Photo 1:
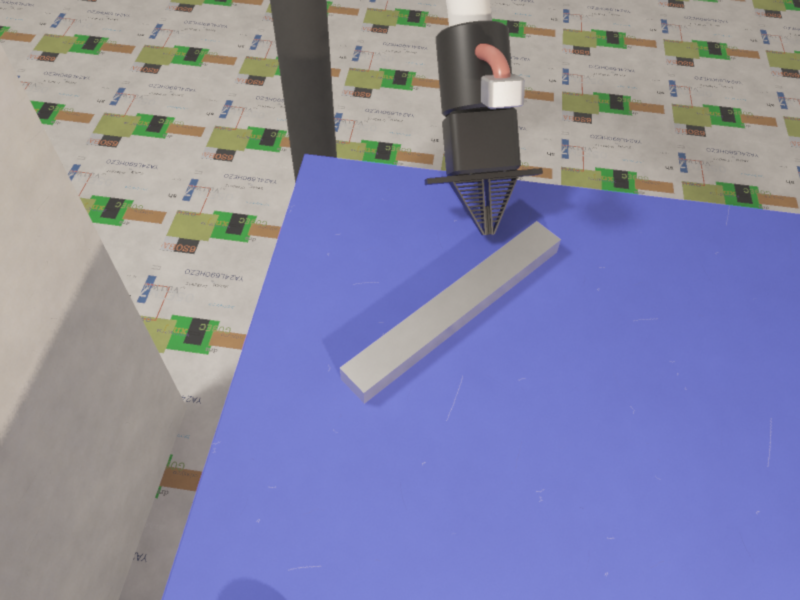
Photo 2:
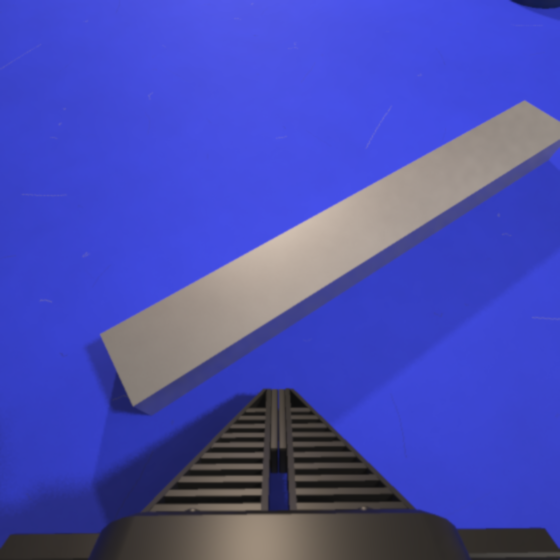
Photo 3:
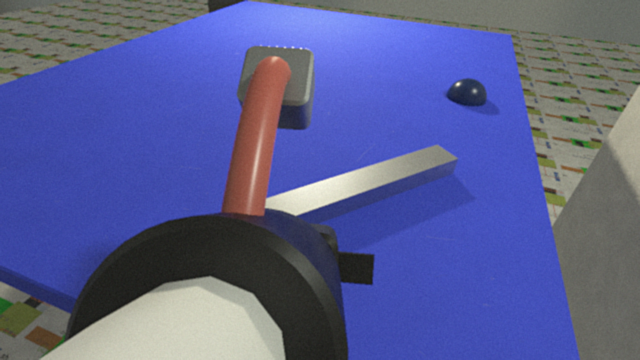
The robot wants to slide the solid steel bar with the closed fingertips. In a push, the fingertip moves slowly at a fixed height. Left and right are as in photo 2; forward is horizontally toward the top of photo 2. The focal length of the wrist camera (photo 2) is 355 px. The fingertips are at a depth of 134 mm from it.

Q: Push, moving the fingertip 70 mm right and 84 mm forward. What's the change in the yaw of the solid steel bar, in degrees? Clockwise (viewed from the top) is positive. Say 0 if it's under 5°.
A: 0
